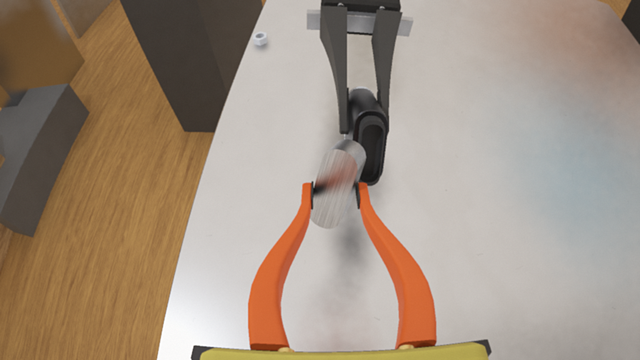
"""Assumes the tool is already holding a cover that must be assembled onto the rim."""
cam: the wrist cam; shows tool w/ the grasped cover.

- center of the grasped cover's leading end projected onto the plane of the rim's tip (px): (340, 165)
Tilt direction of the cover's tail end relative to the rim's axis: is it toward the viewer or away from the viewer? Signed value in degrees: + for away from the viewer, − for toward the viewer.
-7
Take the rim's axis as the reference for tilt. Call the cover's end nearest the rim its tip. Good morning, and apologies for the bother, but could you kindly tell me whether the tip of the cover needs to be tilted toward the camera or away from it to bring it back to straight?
Toward
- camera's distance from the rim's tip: 20.0 cm
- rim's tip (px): (370, 154)
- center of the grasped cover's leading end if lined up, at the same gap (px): (374, 167)
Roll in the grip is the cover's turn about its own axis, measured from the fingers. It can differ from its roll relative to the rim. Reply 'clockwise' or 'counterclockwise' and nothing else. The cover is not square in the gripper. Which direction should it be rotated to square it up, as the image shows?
counterclockwise
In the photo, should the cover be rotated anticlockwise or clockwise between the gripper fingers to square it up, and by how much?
It should be rotated 15° anticlockwise between the fingers.
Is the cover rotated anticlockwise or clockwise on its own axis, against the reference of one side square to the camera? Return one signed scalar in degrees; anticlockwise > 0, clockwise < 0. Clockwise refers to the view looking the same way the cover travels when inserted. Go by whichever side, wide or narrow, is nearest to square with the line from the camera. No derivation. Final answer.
18
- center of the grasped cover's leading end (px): (341, 178)
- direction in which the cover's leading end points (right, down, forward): [0.36, -0.39, 0.85]
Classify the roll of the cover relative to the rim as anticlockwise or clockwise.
clockwise
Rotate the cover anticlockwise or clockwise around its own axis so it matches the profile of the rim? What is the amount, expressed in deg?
anticlockwise, 12°
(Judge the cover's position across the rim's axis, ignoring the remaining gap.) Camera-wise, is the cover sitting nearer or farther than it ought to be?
farther
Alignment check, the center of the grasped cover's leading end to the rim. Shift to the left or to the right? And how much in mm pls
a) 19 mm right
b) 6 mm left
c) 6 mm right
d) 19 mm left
a
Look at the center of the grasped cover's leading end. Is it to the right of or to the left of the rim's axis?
left
